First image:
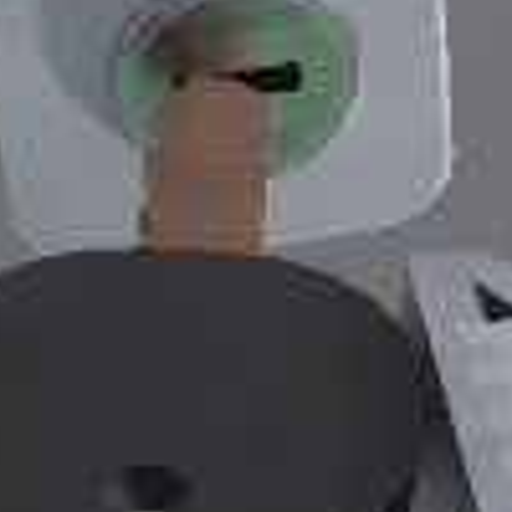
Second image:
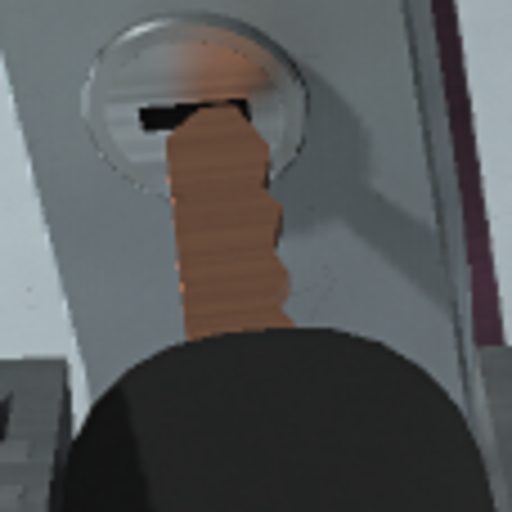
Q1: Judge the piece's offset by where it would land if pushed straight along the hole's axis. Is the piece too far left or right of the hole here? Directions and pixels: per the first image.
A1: left
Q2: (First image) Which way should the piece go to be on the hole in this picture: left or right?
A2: right
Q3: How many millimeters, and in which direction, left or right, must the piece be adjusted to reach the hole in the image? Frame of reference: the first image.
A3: 1.9 mm, right
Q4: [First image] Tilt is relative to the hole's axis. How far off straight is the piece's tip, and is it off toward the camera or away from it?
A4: 4.8°, away from the camera
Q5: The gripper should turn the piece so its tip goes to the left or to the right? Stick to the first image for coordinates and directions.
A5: So the tip goes to the left.
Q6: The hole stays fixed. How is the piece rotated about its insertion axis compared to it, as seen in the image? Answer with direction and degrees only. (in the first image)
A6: clockwise 7.4 degrees
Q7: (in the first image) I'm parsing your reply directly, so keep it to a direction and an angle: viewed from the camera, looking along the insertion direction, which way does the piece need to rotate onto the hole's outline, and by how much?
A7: counterclockwise 7.4°
